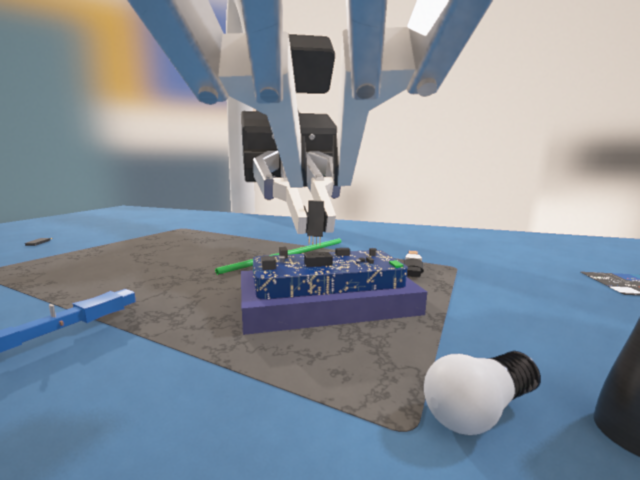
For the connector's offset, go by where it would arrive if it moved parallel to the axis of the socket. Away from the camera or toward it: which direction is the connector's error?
Away from the camera.
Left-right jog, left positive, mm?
-2.7 mm
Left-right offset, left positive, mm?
2.7 mm
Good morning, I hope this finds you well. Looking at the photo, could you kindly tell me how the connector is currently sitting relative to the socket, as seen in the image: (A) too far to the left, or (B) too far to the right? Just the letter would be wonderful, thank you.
A
